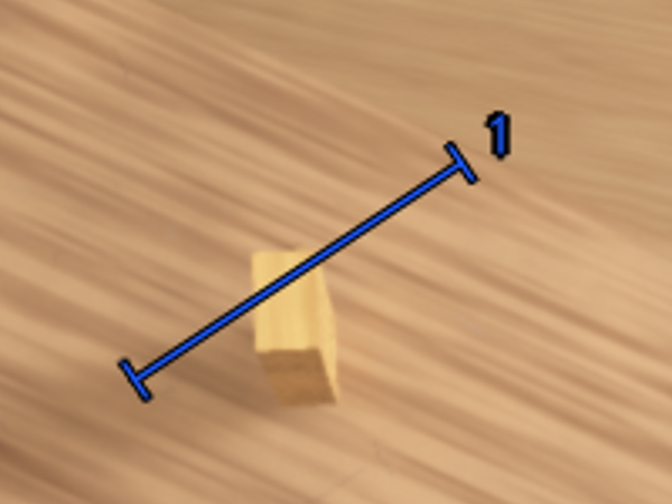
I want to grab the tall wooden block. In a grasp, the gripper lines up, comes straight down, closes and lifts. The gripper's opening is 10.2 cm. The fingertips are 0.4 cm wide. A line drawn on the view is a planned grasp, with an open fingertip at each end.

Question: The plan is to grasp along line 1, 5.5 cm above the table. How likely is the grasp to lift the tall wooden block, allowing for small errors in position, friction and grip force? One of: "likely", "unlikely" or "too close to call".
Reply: unlikely
